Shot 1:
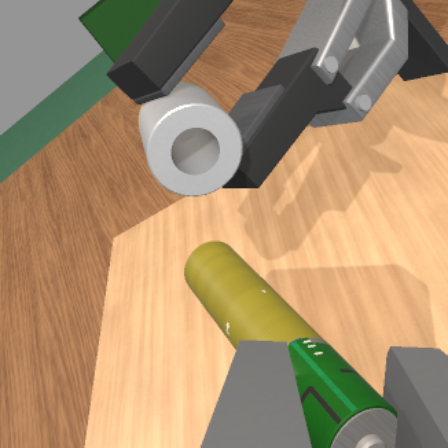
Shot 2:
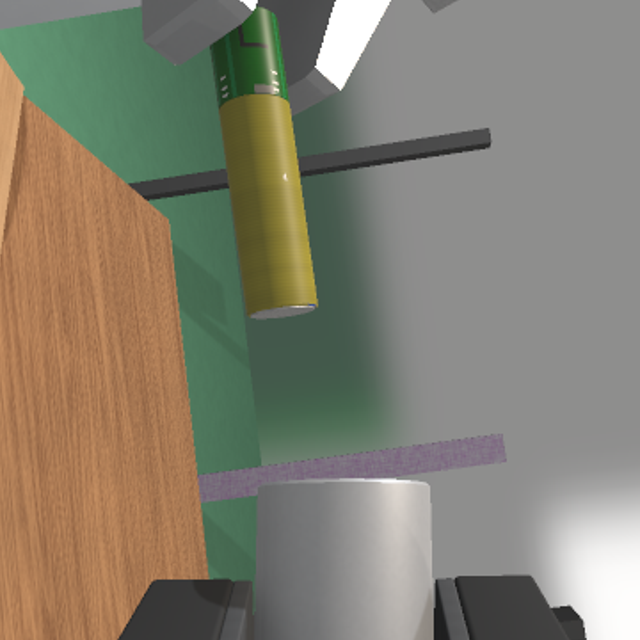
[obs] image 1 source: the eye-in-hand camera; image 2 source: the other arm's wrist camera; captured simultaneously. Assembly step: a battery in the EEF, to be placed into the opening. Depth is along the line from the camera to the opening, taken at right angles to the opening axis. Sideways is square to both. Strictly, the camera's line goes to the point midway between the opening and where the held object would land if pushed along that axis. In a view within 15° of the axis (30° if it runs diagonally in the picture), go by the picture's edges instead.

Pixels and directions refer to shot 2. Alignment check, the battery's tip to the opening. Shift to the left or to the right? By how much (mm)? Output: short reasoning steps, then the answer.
Tip at (282, 313), opening at (344, 484)
Gap along the axis ≈ 25.8 mm
Pushed straight in, it lands at (279, 490)
Its miss has a component of 64.5 px to the left
Scale that way ≈ 7.55 px/mm
Offset = 64.5 / 7.55 = 8.5 mm
=> 8.5 mm right

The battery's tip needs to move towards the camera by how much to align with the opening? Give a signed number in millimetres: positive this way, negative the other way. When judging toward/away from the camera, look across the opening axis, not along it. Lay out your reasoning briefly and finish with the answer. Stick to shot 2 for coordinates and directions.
Shot 2: tip at (282, 313), opening at (344, 484)
Shot 1: tip at (209, 266), opening at (195, 151)
Let g be the gap along the axis, d the offset away from shot 2's camera, and s the offset to the right in shot 2
s ≈ -8.5 mm
In shot 2 it looks 25.0 mm out along the axis: 1.0 g - 0.07 d = 25.0
In shot 1 it looks -8.0 mm across the axis (right is positive): -0.95 d - 0.31 s = -8.0
Solving: g = 25.8 mm, d = 11.2 mm
=> 11.2

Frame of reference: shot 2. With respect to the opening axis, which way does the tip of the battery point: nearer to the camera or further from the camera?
Further

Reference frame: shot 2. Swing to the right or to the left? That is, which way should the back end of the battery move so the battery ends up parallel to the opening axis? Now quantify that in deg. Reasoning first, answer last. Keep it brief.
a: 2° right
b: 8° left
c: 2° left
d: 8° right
Tip at (282, 313)
30 mm back along its center line: (255, 113)
If it were straight, that would be at (286, 127)
The difference has a component of 29.3 px to the left
At about 6.65 px/mm, that's 29.3 / 6.65 = 4.4 mm
Its back end leans asin(4.4 / 30) = 8° that way, so its tip points to the right
=> d
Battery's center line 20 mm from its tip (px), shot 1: (262, 327)
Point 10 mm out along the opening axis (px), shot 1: (203, 166)
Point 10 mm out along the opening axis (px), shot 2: (344, 406)
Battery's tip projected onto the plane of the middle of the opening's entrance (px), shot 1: (188, 210)
